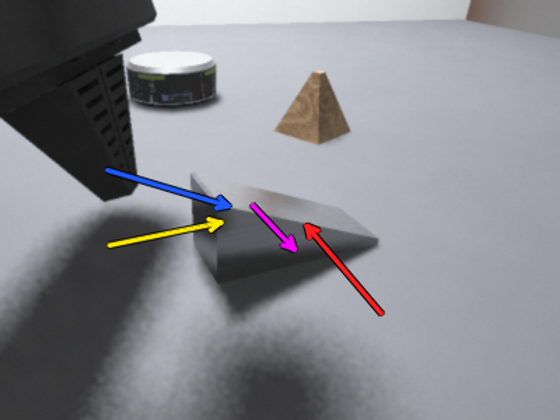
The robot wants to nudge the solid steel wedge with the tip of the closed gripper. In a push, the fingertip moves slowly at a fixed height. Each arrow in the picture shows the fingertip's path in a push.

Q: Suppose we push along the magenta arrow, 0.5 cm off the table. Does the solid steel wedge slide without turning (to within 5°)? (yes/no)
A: no
